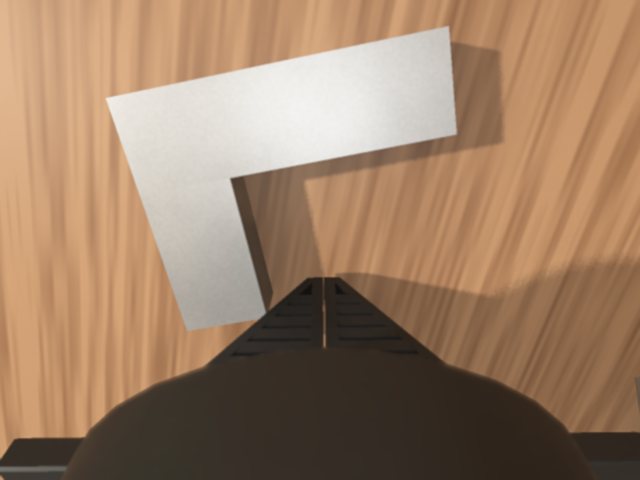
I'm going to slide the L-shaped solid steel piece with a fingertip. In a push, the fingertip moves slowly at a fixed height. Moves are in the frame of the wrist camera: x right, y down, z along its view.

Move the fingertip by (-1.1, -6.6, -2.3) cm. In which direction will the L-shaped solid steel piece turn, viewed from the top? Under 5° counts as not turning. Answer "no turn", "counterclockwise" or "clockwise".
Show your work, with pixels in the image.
The push goes from (323, 292) to (280, 28).
In the image, it goes mostly up.
The center of mass is at (260, 164).
The push's line passes right of the center of mass.
Pushing up, right of the center of mass, turns it counterclockwise.
Answer: counterclockwise

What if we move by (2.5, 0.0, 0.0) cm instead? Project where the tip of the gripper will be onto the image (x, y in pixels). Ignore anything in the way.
(408, 292)

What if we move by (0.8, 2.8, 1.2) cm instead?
(348, 374)
